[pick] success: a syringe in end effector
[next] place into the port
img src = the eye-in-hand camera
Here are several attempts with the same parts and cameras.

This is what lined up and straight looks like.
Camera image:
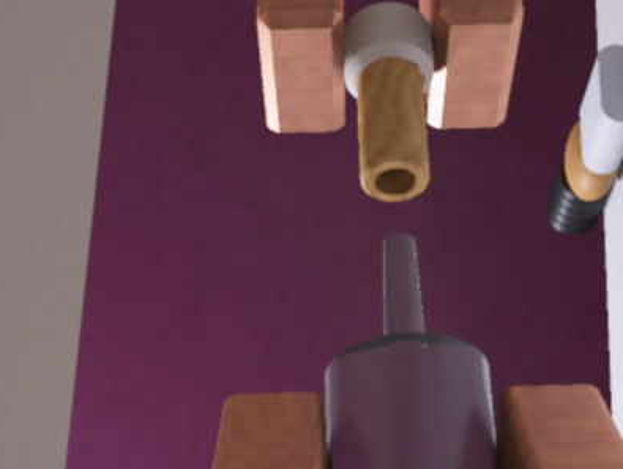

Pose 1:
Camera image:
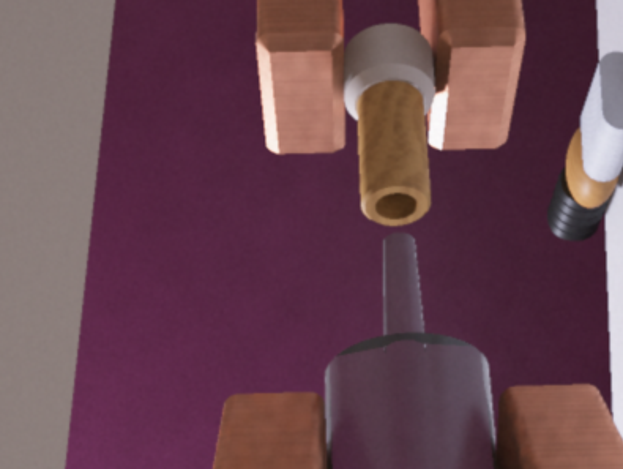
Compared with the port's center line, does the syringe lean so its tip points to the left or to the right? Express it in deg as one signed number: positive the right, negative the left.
0
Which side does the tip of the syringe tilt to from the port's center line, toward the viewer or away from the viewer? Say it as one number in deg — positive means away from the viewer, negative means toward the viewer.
0
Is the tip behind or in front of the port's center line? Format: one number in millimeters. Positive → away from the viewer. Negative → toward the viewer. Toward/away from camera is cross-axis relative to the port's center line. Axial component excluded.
0.0
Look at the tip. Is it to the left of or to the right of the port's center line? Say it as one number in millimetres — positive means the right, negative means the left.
0.1

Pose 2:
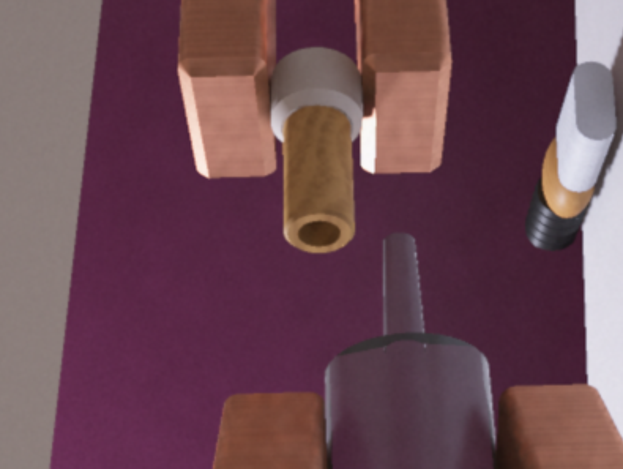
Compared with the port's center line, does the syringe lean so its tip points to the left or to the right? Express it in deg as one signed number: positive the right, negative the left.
0
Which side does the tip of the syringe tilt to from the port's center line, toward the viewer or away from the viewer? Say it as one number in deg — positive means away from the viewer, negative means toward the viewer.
0
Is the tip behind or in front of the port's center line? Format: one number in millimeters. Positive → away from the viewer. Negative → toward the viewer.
0.7
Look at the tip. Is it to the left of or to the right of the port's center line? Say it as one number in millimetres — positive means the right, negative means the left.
9.0

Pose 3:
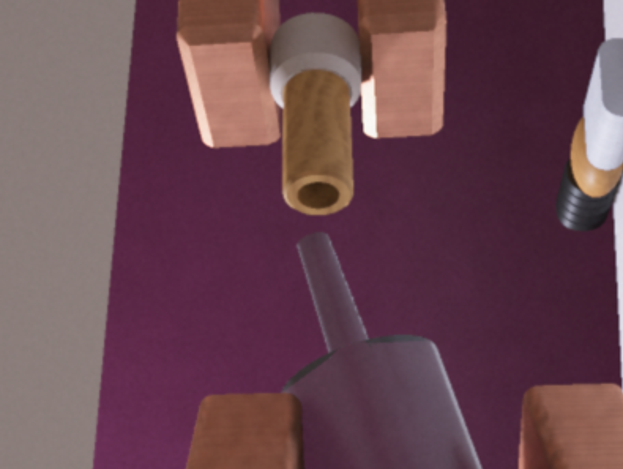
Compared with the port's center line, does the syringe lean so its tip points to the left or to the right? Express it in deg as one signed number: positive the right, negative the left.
-16
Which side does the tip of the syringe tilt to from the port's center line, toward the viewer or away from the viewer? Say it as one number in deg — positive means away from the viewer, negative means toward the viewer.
-5
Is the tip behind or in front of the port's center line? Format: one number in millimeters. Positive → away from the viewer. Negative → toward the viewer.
-1.4
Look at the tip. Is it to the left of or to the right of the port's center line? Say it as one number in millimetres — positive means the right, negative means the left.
-0.7
